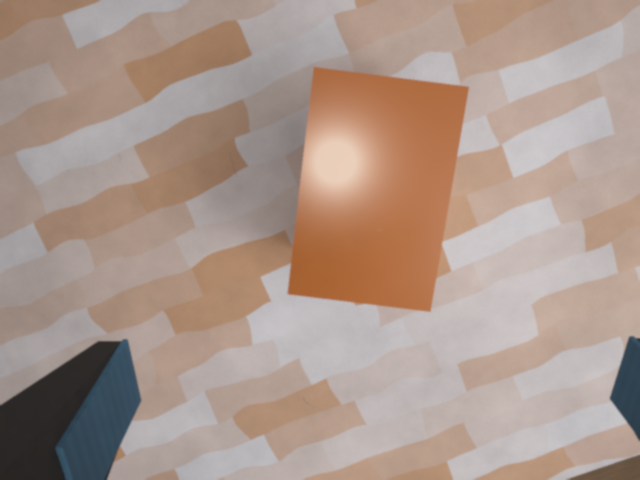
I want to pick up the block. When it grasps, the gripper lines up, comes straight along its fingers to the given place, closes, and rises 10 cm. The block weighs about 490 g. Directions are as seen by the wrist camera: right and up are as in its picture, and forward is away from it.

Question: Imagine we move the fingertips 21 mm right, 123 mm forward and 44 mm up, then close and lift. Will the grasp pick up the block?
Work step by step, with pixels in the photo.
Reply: Open fingertips: (280, 204) and (499, 202)
Their height above the table: 69 mm
Way in: clear.
The fingers overlap it by 29 mm from their tips.
Width at the pads: 61 mm
Once gripped, the pads press on it head-on.
Weight: about 490 g
Center of mass: (365, 186)
The pads can hold that.
Answer: Yes.

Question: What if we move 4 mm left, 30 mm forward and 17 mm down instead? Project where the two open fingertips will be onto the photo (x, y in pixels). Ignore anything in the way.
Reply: (162, 403) and (536, 402)

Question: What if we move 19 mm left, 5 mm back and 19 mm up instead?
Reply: (33, 281) and (541, 277)

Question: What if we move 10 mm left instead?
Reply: (86, 370) and (569, 368)
